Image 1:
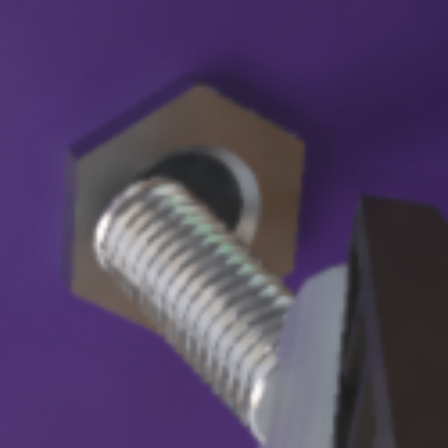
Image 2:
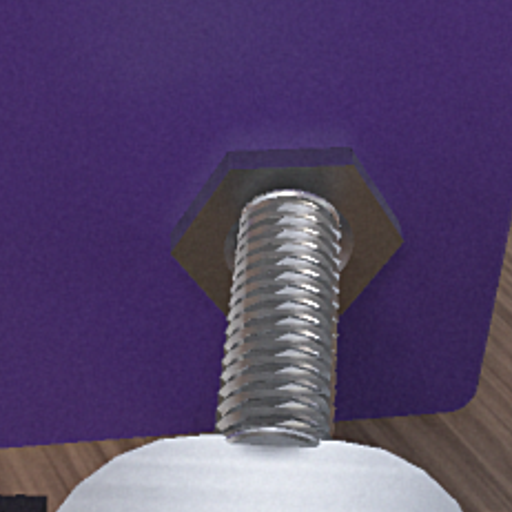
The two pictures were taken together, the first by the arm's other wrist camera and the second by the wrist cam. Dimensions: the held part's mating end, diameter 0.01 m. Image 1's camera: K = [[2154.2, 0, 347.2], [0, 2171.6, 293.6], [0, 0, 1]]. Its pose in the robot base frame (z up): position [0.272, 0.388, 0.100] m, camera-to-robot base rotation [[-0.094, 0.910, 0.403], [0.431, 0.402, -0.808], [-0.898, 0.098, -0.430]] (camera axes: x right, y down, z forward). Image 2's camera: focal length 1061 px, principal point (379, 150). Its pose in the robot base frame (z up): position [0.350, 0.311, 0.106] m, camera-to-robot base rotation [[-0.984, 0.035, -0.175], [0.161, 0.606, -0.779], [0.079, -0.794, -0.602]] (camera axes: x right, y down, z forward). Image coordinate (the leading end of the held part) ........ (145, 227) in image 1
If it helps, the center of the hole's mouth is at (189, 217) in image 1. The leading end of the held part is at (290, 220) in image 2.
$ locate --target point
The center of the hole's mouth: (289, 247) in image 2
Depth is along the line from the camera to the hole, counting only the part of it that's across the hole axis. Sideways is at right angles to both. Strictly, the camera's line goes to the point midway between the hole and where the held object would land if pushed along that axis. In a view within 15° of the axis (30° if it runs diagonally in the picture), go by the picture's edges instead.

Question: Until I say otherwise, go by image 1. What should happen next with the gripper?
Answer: Tilt the held part's rear end 11.9° to the near side, pivoting on its leading end. Shift the held part 3.3 mm right and 2.9 mm to the far side. Then slide it straight in.
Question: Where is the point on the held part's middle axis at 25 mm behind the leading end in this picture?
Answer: (300, 391)
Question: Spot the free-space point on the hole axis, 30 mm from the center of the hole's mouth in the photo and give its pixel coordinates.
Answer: (340, 370)
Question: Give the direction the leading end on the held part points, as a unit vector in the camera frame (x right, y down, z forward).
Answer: [-0.54, -0.51, 0.67]
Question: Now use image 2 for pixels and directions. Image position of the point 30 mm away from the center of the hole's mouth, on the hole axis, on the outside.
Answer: (325, 505)
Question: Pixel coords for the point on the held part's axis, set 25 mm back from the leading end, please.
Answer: (272, 455)
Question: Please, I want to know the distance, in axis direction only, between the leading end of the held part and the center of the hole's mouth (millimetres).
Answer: 1.0 mm
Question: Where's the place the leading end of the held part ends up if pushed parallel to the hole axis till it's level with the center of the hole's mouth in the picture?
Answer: (289, 213)
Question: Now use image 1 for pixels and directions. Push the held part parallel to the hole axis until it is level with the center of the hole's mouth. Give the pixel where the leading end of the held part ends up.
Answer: (140, 222)
